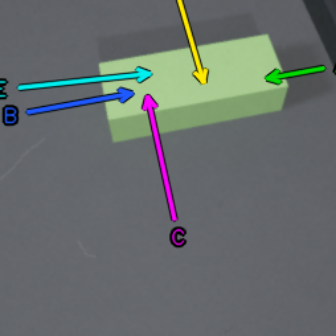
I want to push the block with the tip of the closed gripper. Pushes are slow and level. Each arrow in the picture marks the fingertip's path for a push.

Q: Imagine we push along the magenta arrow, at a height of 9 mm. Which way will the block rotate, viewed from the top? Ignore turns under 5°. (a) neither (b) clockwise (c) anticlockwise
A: b
